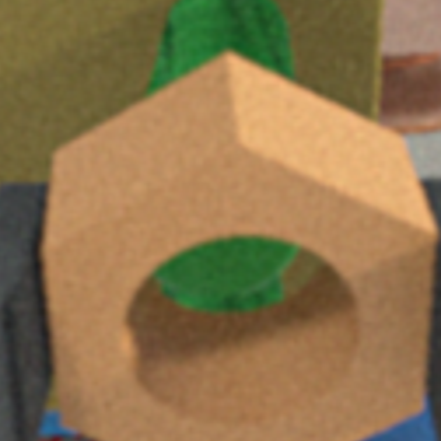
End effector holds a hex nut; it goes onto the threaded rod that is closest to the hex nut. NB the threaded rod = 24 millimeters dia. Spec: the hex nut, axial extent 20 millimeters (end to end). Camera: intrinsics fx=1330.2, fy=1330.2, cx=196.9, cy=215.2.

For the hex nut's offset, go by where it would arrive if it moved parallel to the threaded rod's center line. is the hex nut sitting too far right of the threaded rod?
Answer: yes
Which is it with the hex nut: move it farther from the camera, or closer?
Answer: Move it farther from the camera, 4 mm.
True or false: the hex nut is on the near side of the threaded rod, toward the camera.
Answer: True
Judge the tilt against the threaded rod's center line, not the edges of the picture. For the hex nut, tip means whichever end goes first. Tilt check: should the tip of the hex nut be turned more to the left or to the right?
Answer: right
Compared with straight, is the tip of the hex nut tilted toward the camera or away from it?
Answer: The tip is tilted 9° toward the camera.
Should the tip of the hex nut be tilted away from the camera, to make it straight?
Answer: Yes
